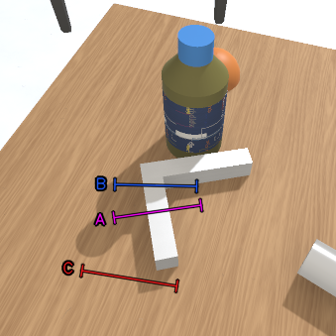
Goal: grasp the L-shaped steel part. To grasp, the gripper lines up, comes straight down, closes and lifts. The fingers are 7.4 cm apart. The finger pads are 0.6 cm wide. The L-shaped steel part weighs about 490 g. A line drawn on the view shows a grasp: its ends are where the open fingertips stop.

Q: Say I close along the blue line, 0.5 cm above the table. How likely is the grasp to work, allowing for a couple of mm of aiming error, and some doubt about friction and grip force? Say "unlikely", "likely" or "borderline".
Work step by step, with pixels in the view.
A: Open fingertips: [114, 184] and [196, 186]
Way in: clear.
The fingers overlap it by 1.5 cm from their tips.
Width at the pads: 2.0 cm
Once gripped, the pads press on it about 15° from head-on.
Weight: about 490 g
Center of mass: [181, 190], 2.1 cm horizontally from the middle of where it's gripped
The pads can hold that.
Answer: likely
